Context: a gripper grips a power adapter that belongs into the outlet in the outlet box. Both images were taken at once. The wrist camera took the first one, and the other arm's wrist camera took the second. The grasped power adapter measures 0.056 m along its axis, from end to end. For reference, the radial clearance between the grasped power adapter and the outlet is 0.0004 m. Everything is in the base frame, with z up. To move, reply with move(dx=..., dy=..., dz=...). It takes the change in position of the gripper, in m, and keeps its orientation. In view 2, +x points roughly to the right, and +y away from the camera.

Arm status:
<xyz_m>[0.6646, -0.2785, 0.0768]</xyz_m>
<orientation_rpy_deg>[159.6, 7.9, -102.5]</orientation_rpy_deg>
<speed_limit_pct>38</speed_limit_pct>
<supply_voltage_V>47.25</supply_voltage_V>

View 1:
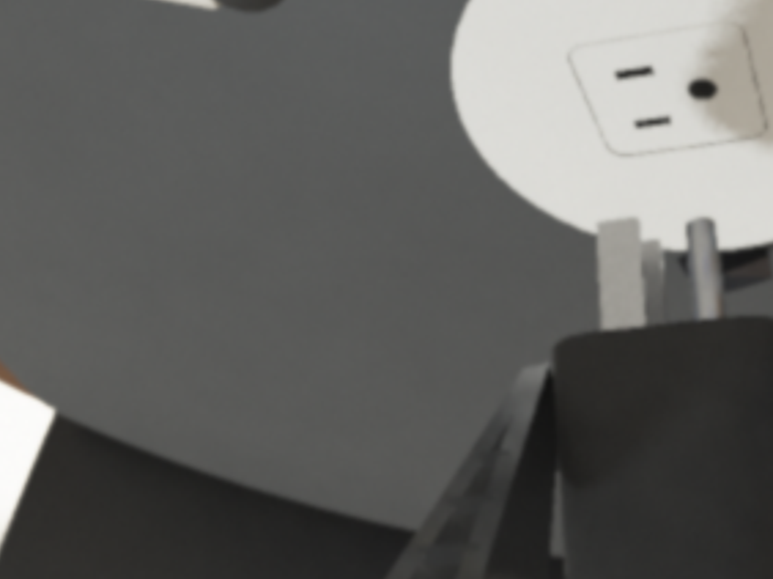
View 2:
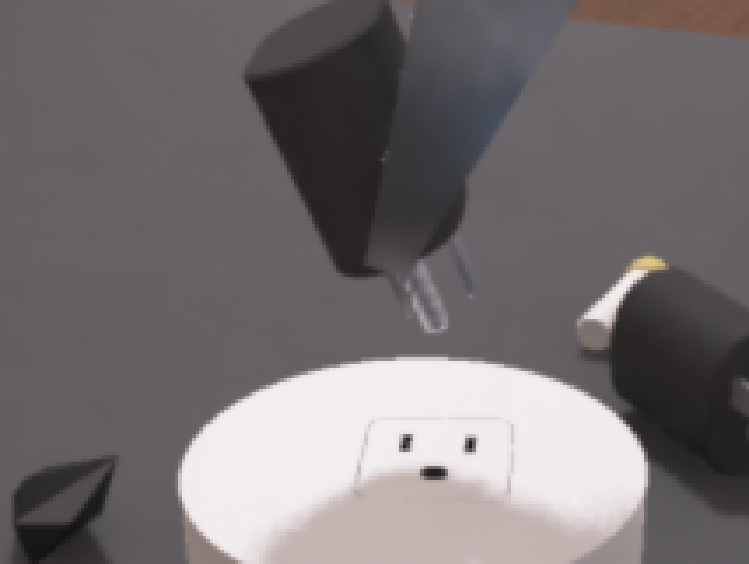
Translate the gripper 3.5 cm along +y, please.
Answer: move(dx=0.0000, dy=0.0350, dz=0.0000)
